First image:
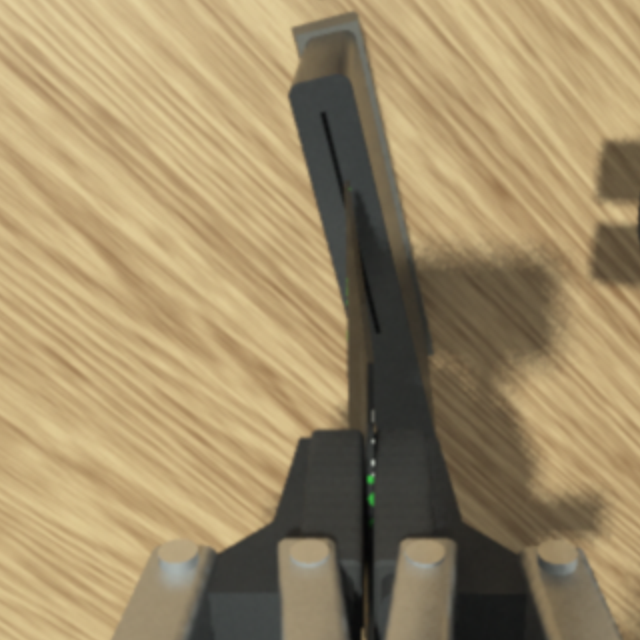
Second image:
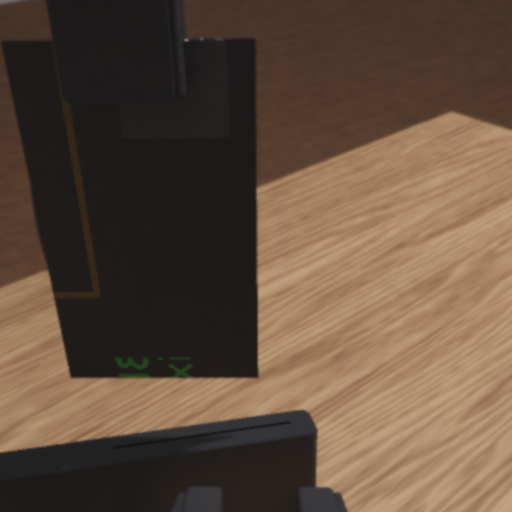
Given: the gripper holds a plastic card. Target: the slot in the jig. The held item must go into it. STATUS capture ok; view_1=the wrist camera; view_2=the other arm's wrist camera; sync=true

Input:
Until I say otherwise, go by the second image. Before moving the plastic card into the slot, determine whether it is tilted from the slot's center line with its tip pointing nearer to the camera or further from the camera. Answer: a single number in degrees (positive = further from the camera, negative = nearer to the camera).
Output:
4
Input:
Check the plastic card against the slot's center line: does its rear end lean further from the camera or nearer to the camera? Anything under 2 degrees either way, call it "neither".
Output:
nearer
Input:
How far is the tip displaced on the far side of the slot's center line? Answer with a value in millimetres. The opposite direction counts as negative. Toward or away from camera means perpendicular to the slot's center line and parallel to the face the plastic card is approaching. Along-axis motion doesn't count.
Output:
2
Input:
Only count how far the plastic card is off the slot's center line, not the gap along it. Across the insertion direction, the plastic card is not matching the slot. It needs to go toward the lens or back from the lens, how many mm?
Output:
Toward the lens, 2 mm.
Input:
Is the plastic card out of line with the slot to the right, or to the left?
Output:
left
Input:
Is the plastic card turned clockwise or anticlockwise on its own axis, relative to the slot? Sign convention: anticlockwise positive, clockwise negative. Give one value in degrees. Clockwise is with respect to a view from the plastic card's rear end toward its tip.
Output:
-13
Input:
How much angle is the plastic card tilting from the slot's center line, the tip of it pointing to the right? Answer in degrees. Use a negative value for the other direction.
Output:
-1
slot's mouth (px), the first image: (352, 228)
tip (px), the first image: (348, 303)
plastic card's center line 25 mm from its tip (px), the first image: (353, 352)
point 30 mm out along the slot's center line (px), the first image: (349, 278)
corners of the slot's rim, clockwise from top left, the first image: (321, 117), (326, 116), (380, 329), (375, 330)
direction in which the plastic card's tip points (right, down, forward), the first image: [-0.05, -0.41, 0.91]
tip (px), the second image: (164, 377)
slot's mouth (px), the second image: (203, 434)
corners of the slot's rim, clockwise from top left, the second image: (116, 446), (286, 421), (287, 423), (116, 448)
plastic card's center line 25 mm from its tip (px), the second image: (155, 299)
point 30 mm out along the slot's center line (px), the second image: (195, 346)
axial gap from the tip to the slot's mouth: 20 mm
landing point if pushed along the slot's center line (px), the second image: (171, 434)
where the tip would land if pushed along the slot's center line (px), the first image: (350, 268)
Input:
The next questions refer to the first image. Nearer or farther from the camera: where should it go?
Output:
nearer
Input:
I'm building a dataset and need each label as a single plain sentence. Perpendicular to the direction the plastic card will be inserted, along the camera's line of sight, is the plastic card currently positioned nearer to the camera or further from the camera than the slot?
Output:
It is positioned further from the camera.
